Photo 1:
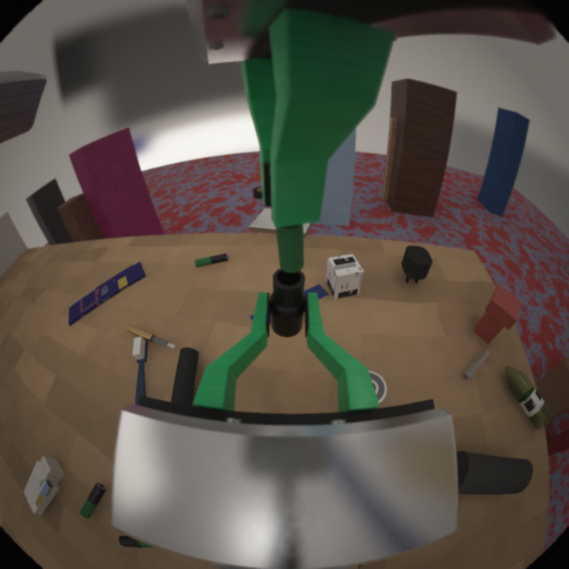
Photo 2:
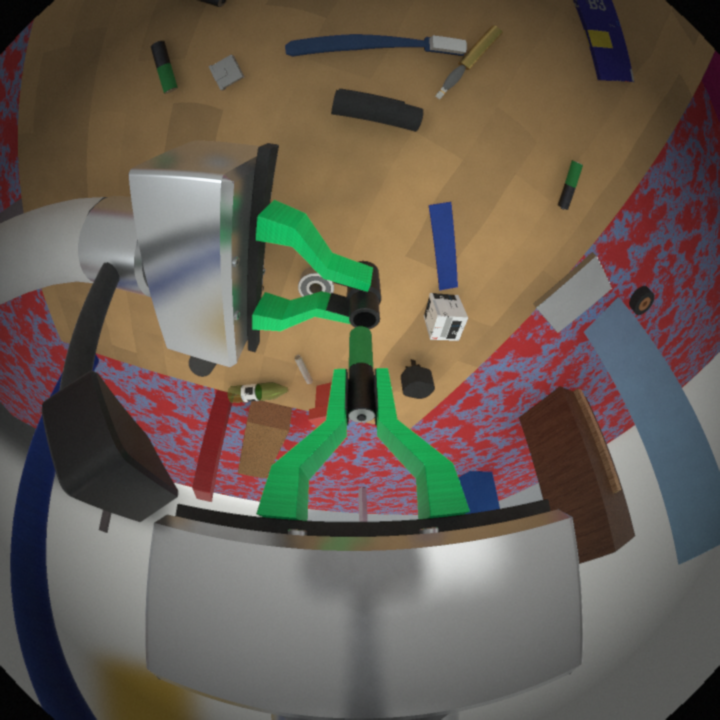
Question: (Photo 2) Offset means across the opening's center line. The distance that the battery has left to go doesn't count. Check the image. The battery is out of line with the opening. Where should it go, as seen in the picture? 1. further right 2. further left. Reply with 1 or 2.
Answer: 1
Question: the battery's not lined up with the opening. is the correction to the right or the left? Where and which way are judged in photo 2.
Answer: to the right
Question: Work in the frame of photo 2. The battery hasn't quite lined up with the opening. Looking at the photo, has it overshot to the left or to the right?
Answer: It has overshot to the left.
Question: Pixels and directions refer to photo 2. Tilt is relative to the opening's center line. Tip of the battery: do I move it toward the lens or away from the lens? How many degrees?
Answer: Toward the lens, 5°
